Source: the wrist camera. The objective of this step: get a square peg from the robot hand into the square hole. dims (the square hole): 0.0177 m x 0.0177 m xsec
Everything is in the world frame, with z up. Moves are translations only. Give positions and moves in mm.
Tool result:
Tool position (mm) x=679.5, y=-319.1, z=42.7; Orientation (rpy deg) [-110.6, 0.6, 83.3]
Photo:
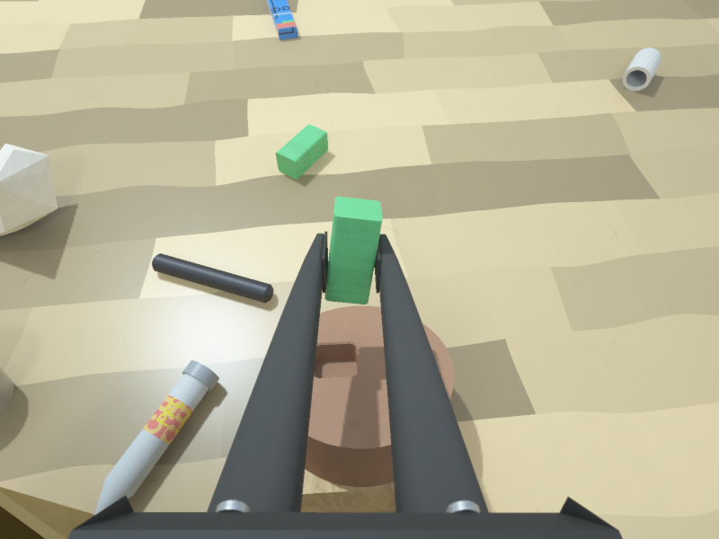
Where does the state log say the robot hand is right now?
x=679.5, y=-319.1, z=42.7

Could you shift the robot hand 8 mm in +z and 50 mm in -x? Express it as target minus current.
x=-50.0, y=0.0, z=8.0
